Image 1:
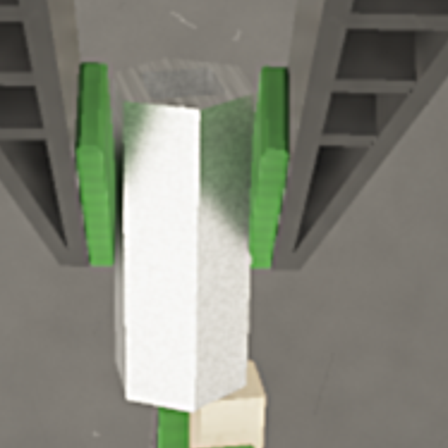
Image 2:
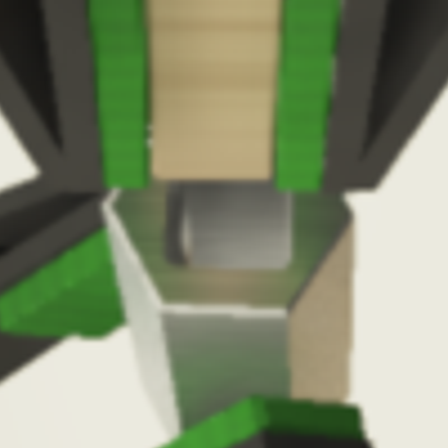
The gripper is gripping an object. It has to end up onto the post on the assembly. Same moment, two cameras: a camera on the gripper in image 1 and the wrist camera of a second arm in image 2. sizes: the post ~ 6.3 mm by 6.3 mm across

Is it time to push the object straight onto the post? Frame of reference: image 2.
No. Swing the object's back end 3° left, pivoting on its leading end. Twist it 3° clockwise, as seen from its back end. Shift the object 1 mm left and 5 mm away from the camera. Then slide it straight on.
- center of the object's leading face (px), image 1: (179,375)
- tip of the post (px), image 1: (227,381)
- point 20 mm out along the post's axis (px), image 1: (235,204)
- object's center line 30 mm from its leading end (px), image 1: (182,93)
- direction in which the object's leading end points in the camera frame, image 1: [-0.01, 0.88, 0.47]
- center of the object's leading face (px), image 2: (229,208)
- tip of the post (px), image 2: (213,124)
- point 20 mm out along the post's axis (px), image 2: (211,256)
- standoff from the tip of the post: 0 mm
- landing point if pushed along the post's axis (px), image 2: (229,205)
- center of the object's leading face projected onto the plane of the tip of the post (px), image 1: (179,379)
